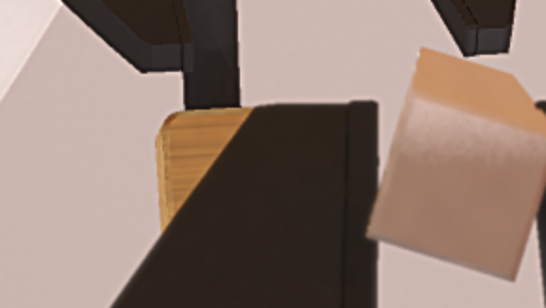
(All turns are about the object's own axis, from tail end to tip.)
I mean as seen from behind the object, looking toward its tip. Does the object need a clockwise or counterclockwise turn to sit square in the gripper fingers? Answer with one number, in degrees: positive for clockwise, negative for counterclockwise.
-17
